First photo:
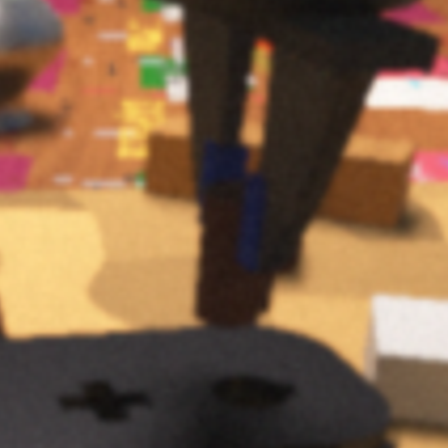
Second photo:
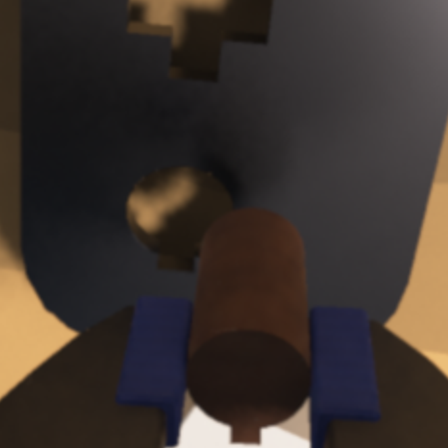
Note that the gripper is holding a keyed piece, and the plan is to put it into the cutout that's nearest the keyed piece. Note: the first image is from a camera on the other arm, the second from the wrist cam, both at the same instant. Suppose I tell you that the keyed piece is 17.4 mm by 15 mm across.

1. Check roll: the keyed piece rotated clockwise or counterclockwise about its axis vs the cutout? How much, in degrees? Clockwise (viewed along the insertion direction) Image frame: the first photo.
4 deg counterclockwise

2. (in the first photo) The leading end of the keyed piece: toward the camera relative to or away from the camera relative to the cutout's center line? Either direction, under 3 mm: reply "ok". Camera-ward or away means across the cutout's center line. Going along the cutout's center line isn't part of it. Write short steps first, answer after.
The first photo: tip at [226, 314], cutout at [250, 391]
The second photo: tip at [252, 253], cutout at [180, 214]
Let g be the gap along the axis, d the offset away from the first photo's camera, and s the offset to the right in the first photo
s ≈ -7.2 mm
In the first photo it looks 16.6 mm out along the axis: 0.91 g + 0.42 d + 0.01 s = 16.6
In the second photo it looks 10.9 mm across the axis (right is positive): 0.93 d - 0.38 s = 10.9
Solving: g = 14.3 mm, d = 8.8 mm
=> Away

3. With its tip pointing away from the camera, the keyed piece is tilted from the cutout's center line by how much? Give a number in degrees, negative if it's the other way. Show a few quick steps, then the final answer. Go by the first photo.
If it were straight, the keyed piece would be seen about 68° from end-on
It's seen about 66° from end-on
Its rear end leans 68 - 66 = 2° toward the camera, so its tip points away from the camera
=> 2
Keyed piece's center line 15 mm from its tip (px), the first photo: [232, 252]
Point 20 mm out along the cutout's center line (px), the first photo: [260, 308]
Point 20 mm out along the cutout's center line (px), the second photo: [173, 287]
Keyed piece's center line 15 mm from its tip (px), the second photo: [250, 312]
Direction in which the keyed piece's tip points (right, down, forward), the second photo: [0.09, -0.46, 0.88]
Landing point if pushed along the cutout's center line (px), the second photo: [251, 203]
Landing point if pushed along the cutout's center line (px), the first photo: [219, 371]

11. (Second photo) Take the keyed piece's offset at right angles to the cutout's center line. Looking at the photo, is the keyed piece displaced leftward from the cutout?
No

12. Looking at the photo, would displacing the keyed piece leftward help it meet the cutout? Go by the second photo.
Yes
